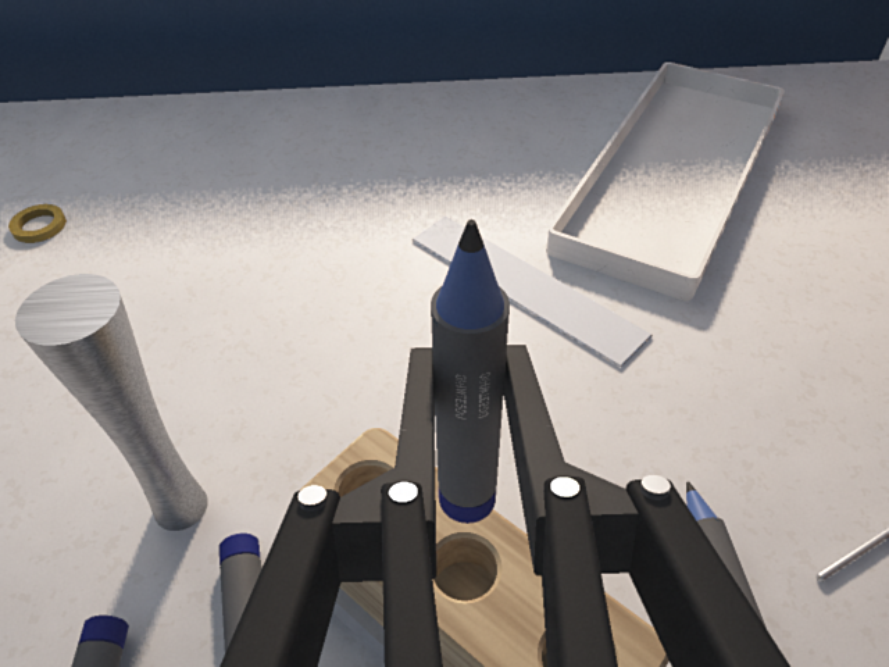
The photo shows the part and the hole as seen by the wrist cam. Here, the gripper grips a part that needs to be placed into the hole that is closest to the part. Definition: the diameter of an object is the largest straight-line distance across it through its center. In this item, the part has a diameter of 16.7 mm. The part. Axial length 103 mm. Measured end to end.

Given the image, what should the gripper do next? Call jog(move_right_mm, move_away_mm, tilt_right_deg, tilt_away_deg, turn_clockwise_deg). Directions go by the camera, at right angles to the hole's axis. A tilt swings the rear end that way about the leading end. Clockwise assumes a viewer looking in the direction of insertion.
jog(-0.6, -0.9, 0, 0, 0)
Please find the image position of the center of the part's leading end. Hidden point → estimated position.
x=467, y=499
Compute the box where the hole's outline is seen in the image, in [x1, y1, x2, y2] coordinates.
[431, 535, 497, 598]
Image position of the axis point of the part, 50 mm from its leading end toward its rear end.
x=468, y=393
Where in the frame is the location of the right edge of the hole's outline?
x=497, y=567
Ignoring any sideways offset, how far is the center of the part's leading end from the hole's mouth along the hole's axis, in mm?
42.9 mm
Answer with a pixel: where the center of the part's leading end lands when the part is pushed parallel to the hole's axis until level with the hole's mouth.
x=466, y=564
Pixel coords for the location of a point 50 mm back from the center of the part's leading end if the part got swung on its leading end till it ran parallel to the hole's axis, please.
x=468, y=393
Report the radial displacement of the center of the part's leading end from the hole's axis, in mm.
1.1 mm
